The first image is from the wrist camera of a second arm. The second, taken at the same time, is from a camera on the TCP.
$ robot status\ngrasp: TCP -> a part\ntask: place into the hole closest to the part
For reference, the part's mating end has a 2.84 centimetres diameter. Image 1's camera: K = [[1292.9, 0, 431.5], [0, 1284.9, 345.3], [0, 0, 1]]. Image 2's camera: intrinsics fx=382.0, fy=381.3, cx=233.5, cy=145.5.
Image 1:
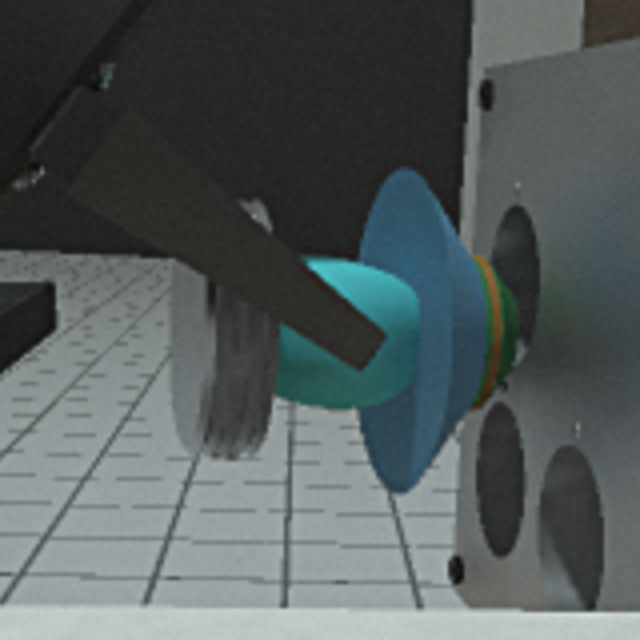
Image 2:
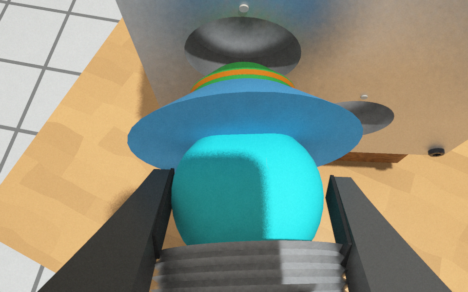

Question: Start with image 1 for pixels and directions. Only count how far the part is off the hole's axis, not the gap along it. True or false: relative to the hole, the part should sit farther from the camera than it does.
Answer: False
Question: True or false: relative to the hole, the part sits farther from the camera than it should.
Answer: True
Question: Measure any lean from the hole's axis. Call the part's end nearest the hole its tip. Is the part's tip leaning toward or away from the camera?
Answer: It's leaning away from the camera.
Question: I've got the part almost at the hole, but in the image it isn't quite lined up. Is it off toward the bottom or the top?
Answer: bottom
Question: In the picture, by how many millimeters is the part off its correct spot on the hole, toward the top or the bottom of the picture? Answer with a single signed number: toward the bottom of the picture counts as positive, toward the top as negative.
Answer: +9.0 mm
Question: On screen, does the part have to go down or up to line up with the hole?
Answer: Up
